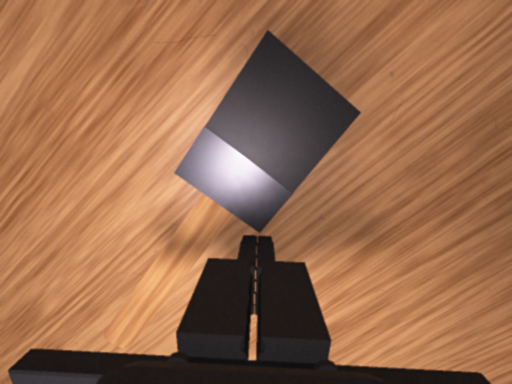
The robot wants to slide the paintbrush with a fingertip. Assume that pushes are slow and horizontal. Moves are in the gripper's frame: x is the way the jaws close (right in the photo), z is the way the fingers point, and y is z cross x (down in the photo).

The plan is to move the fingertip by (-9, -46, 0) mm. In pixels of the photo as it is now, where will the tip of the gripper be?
(242, 172)

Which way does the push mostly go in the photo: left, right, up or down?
up

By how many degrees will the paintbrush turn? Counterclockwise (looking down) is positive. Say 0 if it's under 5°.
18
